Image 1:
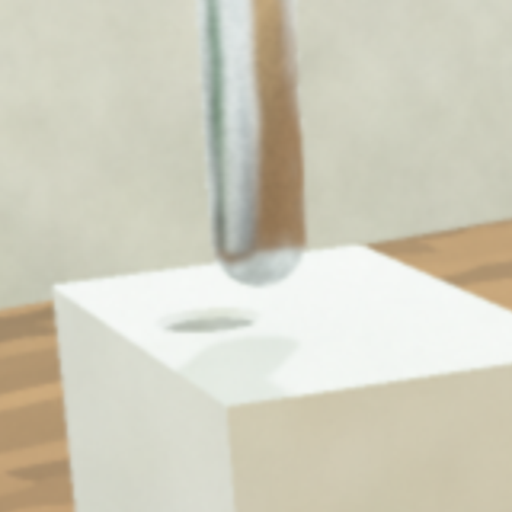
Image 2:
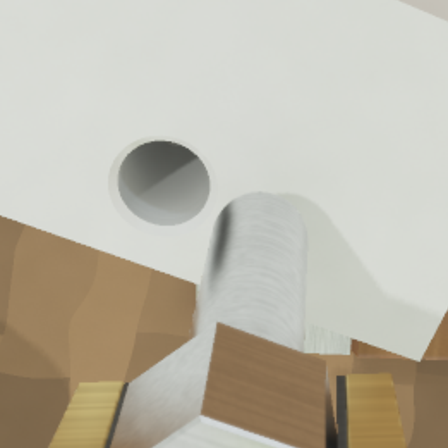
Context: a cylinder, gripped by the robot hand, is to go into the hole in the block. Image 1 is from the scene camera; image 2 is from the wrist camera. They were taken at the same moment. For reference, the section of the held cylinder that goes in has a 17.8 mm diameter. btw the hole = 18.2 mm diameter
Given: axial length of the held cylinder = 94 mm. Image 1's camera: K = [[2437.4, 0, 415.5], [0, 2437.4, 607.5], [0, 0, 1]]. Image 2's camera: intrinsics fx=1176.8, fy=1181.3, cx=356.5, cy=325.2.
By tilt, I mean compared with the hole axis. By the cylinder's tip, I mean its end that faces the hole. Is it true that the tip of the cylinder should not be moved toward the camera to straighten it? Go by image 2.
No
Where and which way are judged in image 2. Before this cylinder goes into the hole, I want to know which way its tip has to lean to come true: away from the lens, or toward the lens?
Toward the lens
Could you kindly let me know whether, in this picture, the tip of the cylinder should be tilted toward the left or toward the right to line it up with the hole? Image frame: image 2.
The tip should be tilted toward the left.
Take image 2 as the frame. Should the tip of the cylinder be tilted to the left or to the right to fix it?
The tip should be tilted to the left.
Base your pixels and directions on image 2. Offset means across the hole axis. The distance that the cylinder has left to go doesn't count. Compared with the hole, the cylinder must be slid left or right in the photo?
Left
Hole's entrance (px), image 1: (208, 319)
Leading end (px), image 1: (261, 286)
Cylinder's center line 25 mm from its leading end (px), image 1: (254, 149)
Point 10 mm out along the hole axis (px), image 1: (204, 268)
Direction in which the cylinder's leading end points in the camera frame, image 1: [0.03, 0.95, 0.30]
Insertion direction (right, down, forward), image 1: [0.05, 0.94, 0.34]
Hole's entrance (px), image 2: (163, 187)
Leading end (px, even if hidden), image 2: (262, 221)
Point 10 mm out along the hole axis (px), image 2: (157, 208)
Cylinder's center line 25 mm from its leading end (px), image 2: (254, 278)
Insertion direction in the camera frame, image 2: [-0.04, -0.50, 0.86]
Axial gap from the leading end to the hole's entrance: 9.4 mm
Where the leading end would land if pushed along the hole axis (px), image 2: (263, 201)
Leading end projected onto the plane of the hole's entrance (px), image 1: (264, 336)
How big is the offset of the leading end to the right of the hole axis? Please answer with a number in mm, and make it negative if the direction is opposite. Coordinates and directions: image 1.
+10.4
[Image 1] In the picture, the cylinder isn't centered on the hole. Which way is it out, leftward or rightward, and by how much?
Rightward, 10.4 mm
